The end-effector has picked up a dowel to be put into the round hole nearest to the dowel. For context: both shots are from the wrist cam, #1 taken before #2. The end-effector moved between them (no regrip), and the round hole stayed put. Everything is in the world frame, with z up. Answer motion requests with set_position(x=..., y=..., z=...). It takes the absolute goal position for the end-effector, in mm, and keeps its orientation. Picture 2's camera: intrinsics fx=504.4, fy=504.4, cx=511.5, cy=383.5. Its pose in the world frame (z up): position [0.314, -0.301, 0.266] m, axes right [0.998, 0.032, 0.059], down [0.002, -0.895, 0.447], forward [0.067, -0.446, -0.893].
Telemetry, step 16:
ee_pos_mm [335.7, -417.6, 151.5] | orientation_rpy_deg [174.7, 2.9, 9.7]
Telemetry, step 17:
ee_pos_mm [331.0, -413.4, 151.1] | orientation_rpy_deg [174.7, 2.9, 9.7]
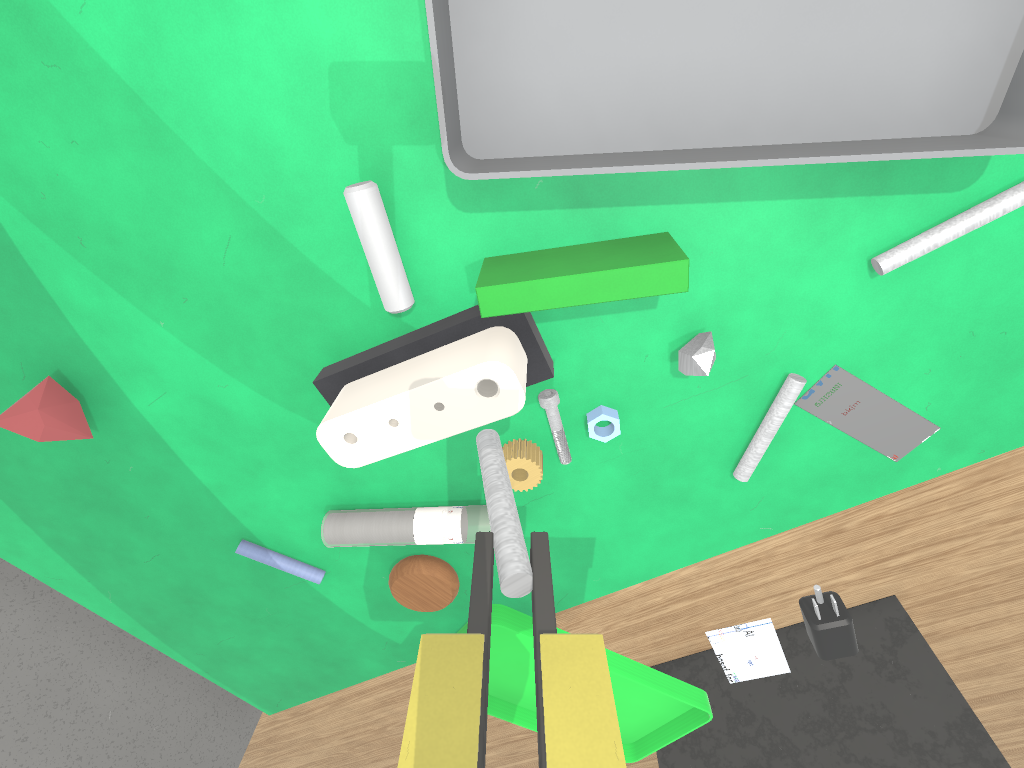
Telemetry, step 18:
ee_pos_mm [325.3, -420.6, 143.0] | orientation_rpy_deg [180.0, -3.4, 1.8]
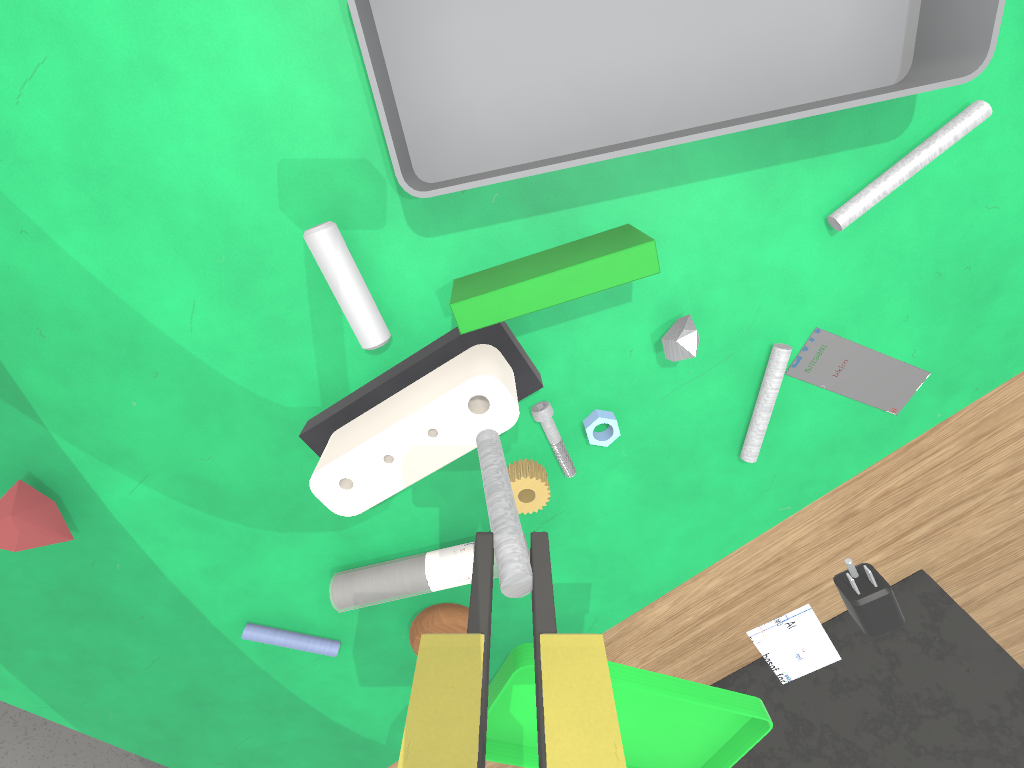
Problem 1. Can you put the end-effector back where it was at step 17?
set_position(x=331.0, y=-413.4, z=151.1)

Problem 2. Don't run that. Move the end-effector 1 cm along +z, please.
set_position(x=325.3, y=-420.6, z=153.0)
